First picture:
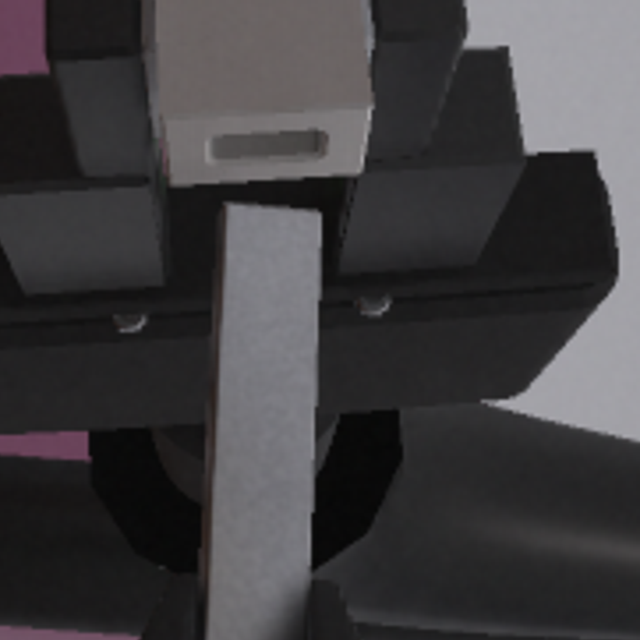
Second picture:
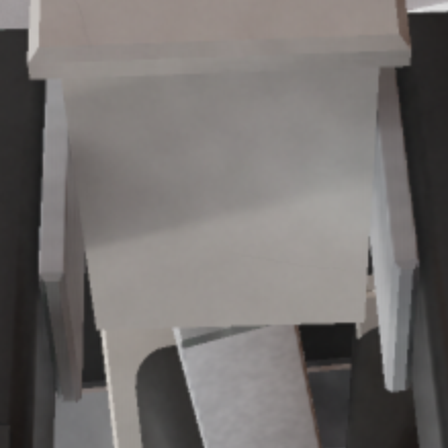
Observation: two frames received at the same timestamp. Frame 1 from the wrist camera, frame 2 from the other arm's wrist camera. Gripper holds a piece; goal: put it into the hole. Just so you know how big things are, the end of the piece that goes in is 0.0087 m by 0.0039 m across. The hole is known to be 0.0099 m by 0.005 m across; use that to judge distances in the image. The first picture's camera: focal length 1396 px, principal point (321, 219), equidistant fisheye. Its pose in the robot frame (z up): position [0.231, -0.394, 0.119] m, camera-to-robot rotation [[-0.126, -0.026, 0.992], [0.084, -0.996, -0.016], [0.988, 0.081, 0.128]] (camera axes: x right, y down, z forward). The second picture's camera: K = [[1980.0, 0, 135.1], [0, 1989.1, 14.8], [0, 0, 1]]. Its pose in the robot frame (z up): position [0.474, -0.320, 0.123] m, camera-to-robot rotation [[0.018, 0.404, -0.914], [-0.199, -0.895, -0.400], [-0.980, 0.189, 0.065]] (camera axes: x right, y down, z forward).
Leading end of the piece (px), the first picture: (269, 211)
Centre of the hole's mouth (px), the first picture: (266, 148)
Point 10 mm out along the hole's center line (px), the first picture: (275, 252)
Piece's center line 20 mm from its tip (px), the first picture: (259, 436)
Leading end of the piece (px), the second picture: (230, 309)
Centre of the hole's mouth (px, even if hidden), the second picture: (227, 246)
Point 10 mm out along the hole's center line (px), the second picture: (230, 320)
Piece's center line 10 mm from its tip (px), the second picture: (250, 391)
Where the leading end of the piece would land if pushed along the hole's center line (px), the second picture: (229, 270)
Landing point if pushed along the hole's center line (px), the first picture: (265, 159)
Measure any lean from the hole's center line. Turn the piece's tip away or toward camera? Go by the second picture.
toward
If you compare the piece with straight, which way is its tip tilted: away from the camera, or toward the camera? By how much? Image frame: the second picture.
Away from the camera, 7 degrees
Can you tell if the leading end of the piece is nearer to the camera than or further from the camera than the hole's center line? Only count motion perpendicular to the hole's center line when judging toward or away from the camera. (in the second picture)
Nearer
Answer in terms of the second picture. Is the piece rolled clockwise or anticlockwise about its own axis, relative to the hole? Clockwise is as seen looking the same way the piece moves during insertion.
Clockwise
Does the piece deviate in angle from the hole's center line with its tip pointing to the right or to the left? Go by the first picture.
Right
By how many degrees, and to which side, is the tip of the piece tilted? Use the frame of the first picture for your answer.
7° to the right
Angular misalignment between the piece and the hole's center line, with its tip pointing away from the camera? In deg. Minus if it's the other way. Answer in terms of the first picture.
-6
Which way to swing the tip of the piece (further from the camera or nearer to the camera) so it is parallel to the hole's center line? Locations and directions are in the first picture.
Further
